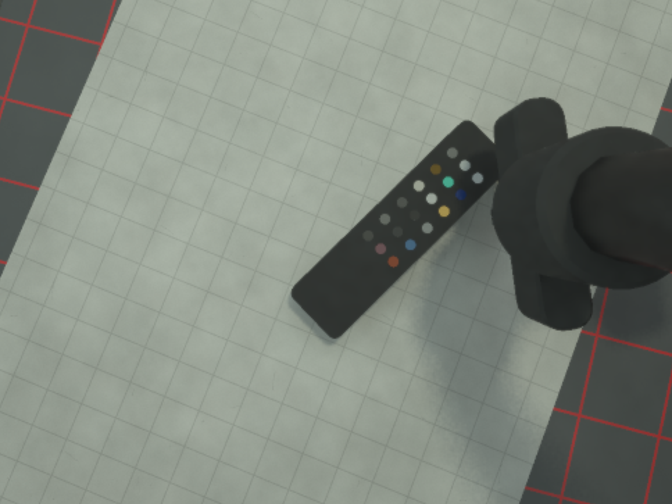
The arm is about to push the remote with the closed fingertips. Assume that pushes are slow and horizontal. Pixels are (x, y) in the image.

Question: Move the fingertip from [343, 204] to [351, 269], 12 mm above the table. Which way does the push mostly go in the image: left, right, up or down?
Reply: down

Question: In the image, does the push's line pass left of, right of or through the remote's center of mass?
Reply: Left of it

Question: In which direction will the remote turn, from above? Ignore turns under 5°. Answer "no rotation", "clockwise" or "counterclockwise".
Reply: counterclockwise
